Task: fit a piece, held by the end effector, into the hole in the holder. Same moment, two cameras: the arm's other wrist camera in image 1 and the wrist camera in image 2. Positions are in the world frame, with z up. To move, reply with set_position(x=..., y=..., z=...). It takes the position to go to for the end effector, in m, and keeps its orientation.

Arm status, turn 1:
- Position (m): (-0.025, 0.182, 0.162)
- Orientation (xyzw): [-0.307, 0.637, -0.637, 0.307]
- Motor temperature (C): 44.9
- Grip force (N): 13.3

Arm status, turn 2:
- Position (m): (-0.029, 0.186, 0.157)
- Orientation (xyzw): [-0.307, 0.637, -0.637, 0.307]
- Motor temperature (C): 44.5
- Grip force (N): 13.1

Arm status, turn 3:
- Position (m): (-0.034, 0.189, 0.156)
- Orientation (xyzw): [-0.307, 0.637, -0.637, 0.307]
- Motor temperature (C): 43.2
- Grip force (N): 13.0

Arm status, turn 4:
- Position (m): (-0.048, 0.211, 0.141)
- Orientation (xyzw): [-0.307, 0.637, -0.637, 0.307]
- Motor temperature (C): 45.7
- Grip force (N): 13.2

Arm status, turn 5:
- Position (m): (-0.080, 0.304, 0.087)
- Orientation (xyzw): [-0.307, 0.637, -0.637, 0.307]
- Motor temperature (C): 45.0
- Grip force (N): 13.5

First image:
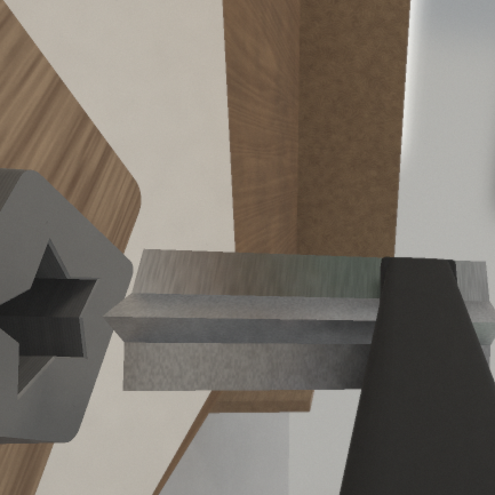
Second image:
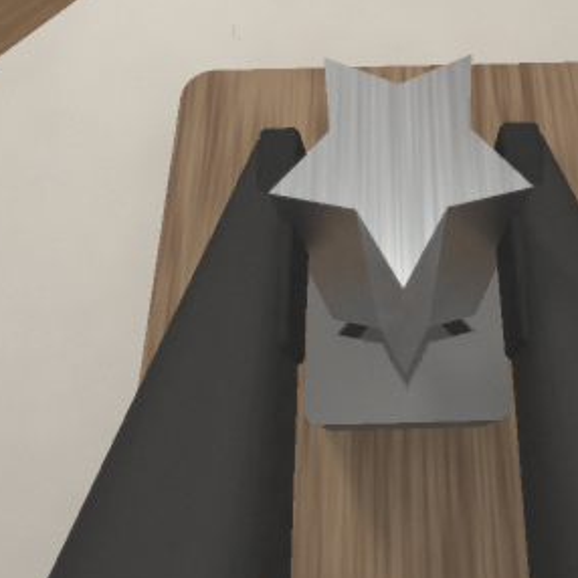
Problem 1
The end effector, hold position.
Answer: set_position(x=-0.080, y=0.304, z=0.087)
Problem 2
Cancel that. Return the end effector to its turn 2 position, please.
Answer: set_position(x=-0.029, y=0.186, z=0.157)
